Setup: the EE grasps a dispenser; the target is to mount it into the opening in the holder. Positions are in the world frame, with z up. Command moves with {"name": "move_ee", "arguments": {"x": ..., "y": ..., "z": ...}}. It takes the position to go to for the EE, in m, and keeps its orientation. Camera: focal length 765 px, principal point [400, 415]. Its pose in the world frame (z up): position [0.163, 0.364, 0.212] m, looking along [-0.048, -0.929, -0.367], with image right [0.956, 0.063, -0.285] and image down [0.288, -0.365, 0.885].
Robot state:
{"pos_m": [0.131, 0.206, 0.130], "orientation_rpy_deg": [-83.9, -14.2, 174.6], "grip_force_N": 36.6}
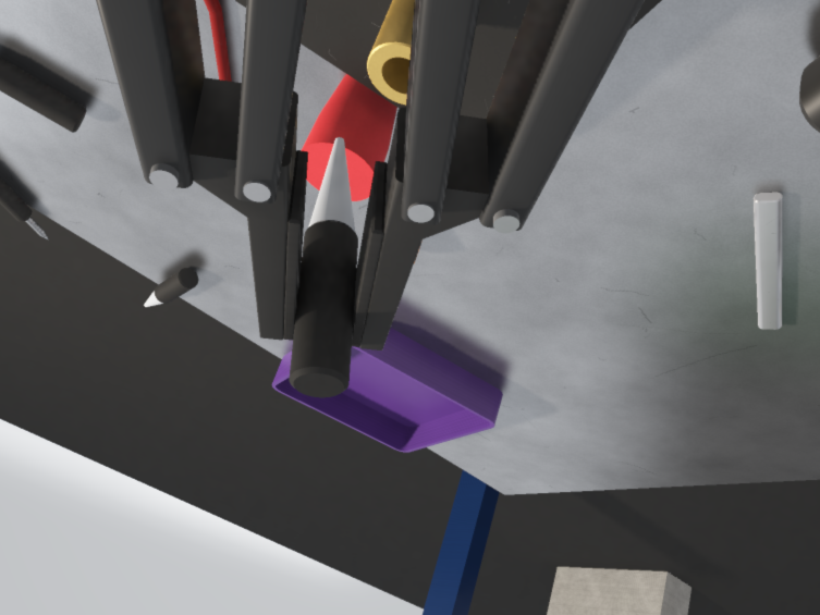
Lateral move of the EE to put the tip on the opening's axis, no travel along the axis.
{"name": "move_ee", "arguments": {"x": 0.140, "y": 0.205, "z": 0.130}}

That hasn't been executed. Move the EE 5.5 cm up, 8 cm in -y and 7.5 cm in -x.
{"name": "move_ee", "arguments": {"x": 0.056, "y": 0.126, "z": 0.185}}
